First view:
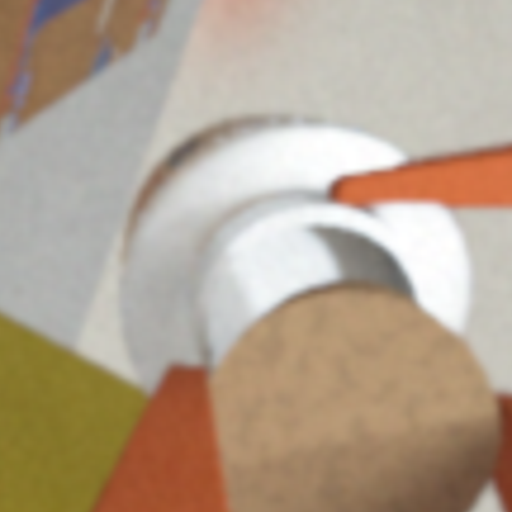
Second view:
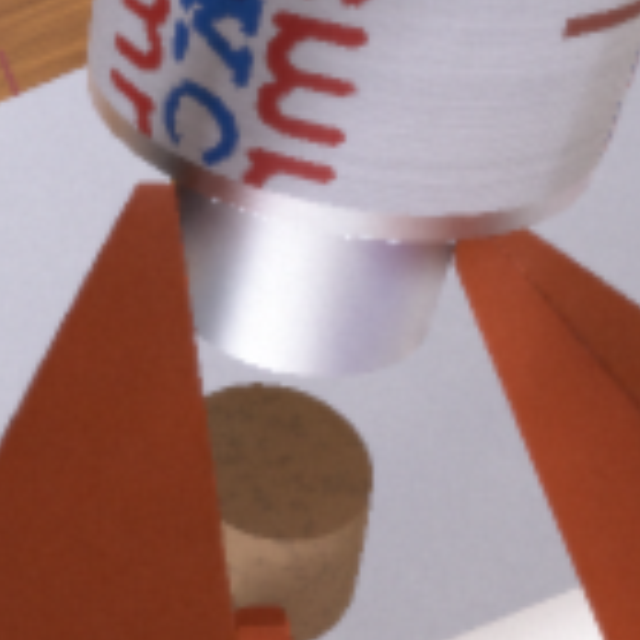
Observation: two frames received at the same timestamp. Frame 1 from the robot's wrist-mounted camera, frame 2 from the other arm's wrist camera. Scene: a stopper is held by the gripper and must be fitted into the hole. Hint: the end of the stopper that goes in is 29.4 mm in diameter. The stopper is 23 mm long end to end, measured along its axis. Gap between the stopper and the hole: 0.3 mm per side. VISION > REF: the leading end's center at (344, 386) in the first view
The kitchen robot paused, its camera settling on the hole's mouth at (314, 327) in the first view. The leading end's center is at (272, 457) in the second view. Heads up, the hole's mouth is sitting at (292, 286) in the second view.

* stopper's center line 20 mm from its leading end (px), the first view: (345, 428)
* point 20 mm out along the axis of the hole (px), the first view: (334, 353)
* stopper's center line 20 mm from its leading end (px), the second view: (251, 544)
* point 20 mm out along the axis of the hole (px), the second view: (265, 407)
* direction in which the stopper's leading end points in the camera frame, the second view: [0.03, -0.75, -0.66]
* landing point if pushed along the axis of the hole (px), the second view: (313, 289)
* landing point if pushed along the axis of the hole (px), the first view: (314, 344)
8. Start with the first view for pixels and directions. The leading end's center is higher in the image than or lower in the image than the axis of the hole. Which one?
lower
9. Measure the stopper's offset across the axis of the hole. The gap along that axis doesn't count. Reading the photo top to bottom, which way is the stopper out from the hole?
Toward the bottom
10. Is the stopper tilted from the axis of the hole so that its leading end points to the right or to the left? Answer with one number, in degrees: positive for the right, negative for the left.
8
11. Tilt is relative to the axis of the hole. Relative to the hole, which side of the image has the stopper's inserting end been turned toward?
Right
